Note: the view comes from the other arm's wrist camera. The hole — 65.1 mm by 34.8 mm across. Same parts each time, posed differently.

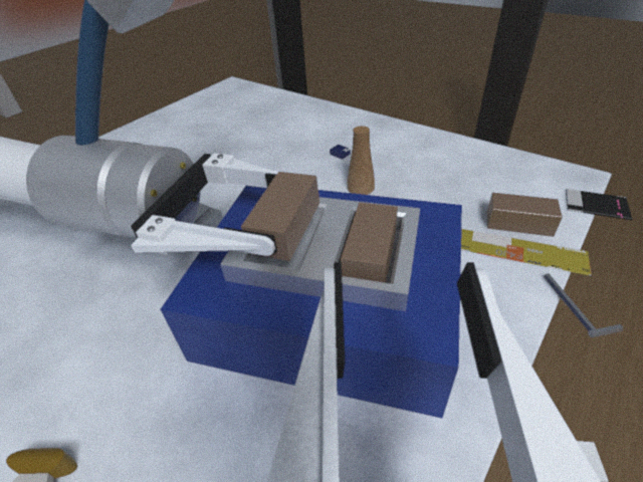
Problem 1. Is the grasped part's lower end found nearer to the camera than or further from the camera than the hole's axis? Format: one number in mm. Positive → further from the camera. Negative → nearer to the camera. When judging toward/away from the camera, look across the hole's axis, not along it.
-9.3
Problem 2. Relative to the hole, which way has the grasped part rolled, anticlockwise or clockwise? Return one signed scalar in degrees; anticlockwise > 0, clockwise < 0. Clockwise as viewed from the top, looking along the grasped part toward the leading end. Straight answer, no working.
-3.4
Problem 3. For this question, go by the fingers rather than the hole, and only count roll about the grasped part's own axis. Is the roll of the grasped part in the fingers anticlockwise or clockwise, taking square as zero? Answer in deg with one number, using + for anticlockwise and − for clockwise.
0.0

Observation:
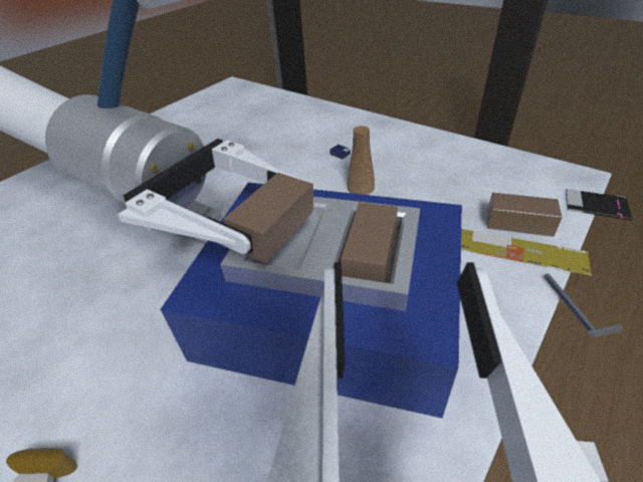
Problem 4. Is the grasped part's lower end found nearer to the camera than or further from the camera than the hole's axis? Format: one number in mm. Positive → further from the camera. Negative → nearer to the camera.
-10.2
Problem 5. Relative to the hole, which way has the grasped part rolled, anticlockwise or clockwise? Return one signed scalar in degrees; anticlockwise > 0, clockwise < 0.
-13.7
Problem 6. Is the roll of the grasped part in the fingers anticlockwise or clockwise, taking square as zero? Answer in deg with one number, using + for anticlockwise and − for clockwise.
+2.0
